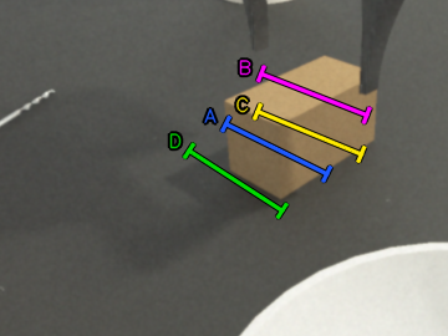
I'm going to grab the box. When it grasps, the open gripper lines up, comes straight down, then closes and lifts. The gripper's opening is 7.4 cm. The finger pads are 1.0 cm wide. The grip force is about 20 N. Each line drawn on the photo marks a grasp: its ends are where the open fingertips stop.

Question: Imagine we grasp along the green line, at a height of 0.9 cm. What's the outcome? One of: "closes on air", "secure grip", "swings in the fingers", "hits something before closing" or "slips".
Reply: closes on air
